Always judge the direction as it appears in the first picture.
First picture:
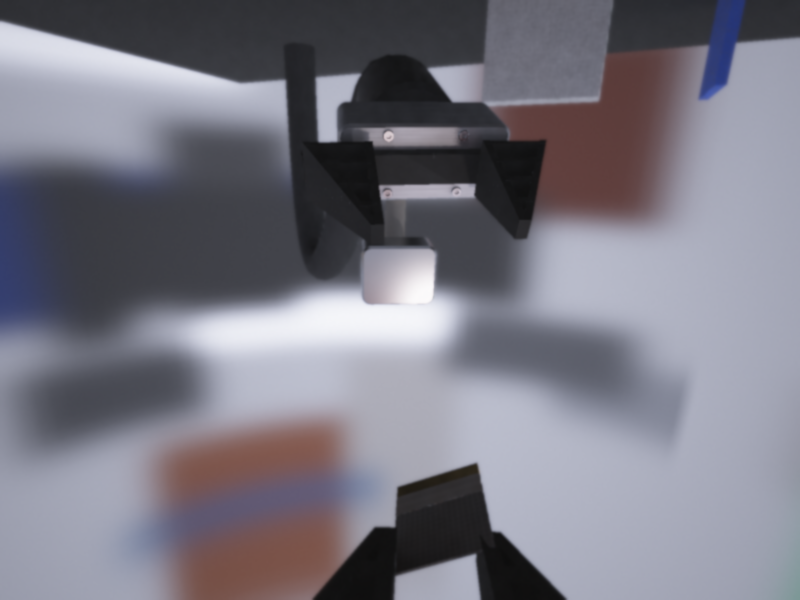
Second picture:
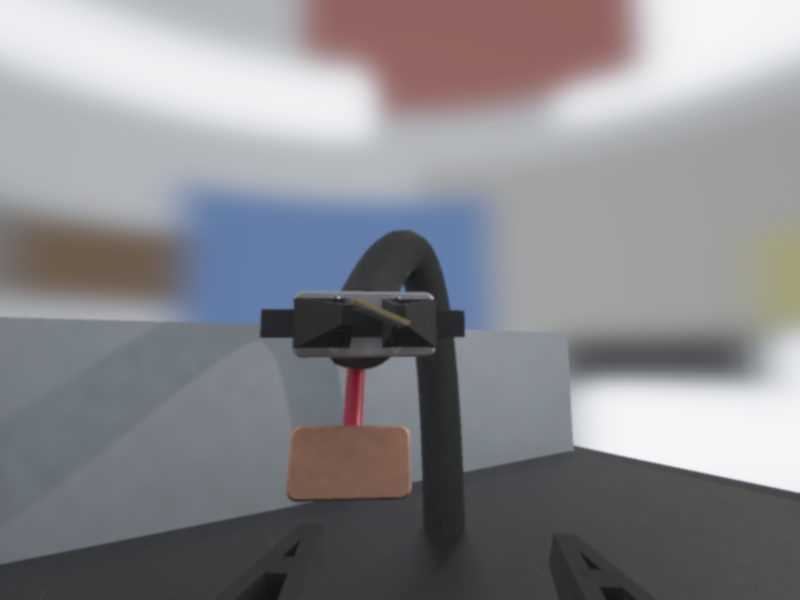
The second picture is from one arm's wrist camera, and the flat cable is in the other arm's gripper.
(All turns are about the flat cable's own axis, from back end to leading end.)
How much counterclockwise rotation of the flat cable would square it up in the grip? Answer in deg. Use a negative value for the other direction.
-23
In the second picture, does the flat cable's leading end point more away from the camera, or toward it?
Toward
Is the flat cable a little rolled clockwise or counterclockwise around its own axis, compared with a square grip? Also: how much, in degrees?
Counterclockwise, 23 degrees
